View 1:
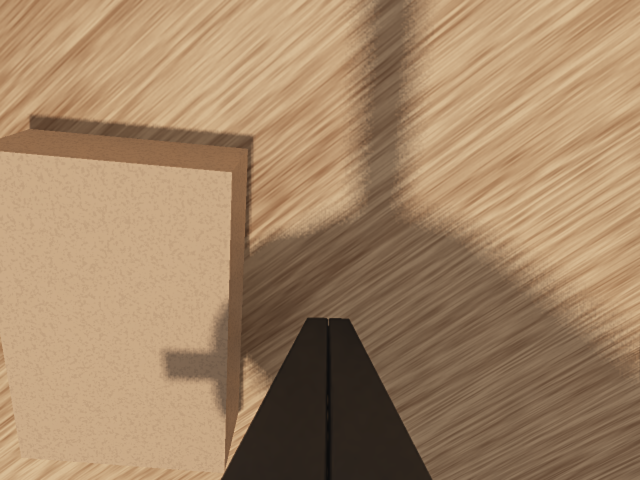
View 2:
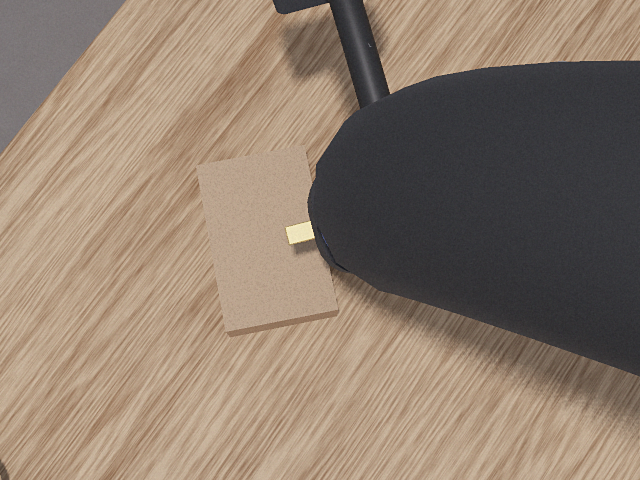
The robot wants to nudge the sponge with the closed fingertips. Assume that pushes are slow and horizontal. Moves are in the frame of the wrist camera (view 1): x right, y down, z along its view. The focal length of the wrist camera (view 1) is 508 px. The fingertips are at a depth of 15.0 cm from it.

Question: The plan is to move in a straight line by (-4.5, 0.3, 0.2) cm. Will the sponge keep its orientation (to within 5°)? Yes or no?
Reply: No

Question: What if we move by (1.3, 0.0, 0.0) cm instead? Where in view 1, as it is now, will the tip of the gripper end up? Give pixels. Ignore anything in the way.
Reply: (370, 327)

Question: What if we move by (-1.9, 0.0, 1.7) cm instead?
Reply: (270, 319)
